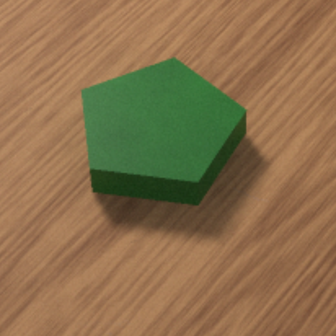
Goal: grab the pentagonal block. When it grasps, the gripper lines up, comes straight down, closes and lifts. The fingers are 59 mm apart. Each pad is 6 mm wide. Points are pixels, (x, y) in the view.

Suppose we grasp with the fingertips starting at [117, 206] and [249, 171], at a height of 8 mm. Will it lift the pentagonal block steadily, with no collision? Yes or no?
No
